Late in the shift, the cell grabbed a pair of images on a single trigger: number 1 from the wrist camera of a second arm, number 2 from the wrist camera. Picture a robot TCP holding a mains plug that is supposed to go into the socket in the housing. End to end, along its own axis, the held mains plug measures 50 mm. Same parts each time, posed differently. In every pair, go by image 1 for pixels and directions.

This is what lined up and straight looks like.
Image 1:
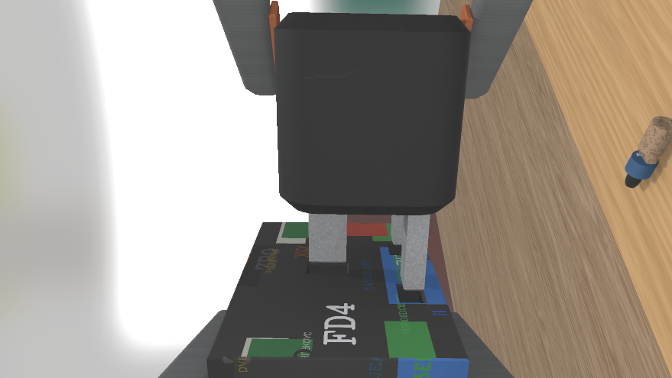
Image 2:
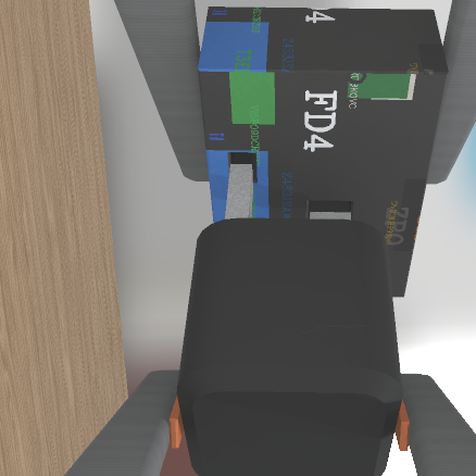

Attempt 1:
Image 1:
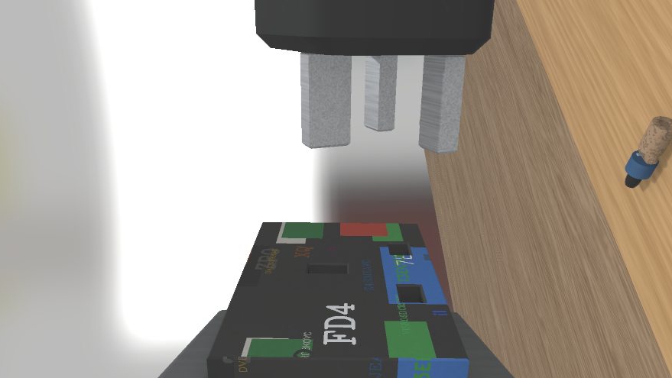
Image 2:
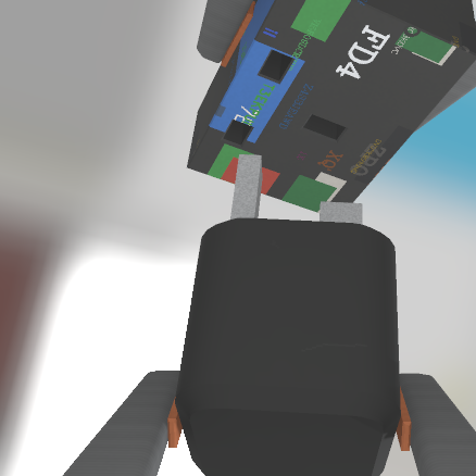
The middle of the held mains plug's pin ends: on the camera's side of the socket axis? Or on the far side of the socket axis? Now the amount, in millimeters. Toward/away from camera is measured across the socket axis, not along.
camera's side, 5.6 mm

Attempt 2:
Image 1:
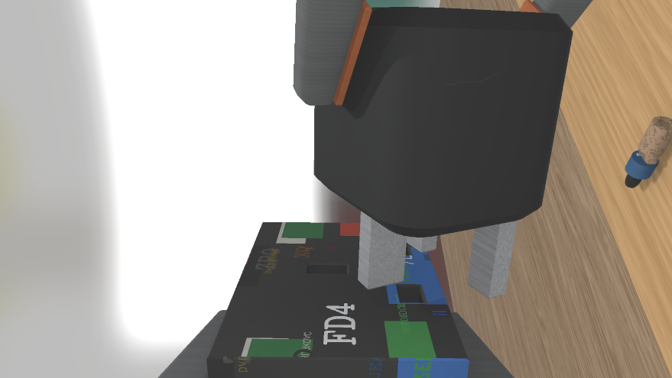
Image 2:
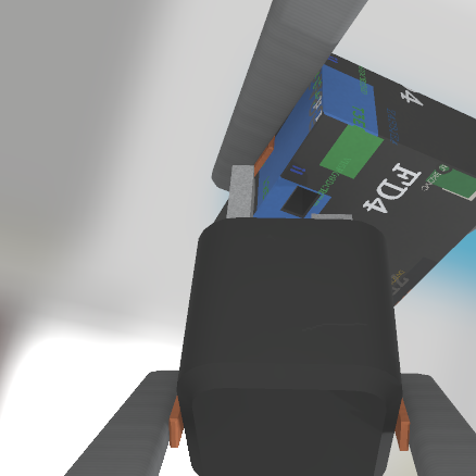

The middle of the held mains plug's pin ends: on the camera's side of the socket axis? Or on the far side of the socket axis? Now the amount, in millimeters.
camera's side, 7.8 mm
